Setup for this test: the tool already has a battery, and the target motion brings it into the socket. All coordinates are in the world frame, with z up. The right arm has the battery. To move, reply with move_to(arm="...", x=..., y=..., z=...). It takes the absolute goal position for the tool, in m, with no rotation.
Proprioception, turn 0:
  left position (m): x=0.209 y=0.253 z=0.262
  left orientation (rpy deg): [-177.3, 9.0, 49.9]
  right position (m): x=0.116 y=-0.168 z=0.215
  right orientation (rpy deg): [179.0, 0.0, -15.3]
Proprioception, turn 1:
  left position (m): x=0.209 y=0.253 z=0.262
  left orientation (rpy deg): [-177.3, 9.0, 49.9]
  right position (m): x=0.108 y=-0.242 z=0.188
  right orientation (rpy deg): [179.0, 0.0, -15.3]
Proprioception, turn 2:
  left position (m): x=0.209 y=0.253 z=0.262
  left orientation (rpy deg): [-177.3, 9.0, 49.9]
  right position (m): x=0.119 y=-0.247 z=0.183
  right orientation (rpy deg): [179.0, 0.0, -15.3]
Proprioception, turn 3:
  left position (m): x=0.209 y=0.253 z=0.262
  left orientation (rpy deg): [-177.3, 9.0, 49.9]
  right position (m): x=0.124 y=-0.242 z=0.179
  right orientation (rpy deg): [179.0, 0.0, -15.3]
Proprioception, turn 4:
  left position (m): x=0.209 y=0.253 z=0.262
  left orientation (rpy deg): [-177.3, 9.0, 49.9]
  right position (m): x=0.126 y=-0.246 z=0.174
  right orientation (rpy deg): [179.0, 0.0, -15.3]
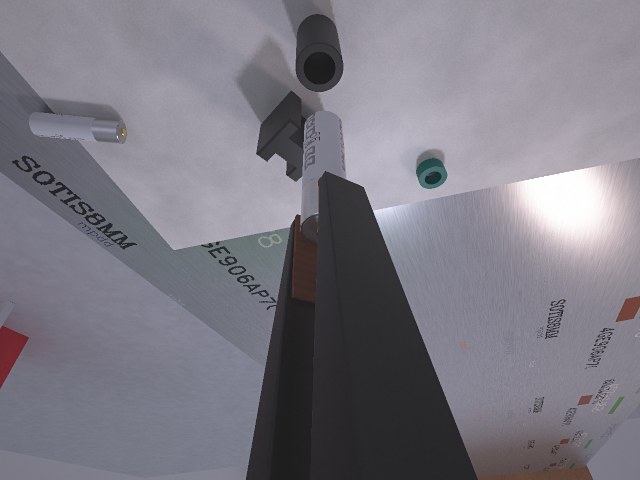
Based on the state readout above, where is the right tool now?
x=0.126 y=-0.246 z=0.174
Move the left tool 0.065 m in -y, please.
move_to(arm="left", x=0.209, y=0.188, z=0.262)
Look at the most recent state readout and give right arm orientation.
[179.0, 0.0, -15.3]
